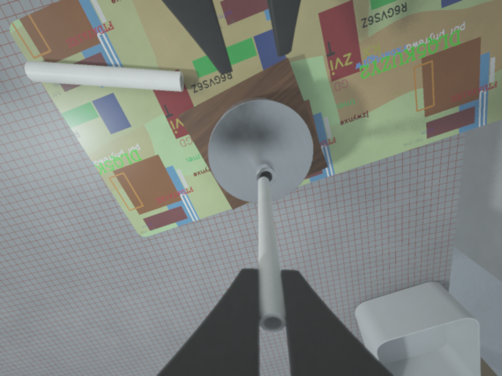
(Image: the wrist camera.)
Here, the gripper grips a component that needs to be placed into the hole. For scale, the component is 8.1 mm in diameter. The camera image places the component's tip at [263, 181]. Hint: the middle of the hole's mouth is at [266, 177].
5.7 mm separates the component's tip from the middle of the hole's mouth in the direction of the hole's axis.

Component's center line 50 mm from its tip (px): [265, 215]
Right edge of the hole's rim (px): [272, 175]
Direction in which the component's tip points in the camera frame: [0.03, -0.38, 0.92]
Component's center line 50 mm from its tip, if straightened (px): [271, 215]
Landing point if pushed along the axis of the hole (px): [263, 179]
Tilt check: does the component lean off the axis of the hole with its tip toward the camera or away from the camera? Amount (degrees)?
Away, 1 deg
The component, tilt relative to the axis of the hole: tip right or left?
Right
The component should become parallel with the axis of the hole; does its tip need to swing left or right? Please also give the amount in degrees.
Left, 4 deg
